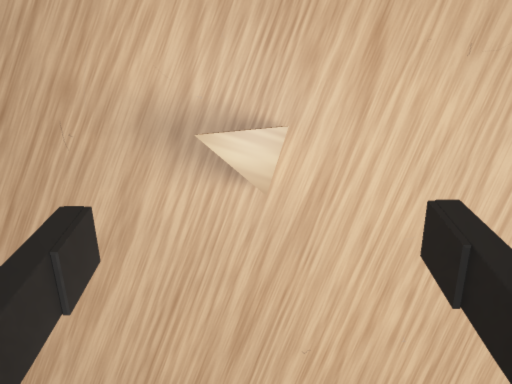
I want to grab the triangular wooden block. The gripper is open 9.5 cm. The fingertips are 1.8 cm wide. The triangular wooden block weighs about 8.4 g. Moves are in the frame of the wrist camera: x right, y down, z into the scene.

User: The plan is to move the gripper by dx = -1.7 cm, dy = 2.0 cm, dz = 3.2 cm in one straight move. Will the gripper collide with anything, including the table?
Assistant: No.
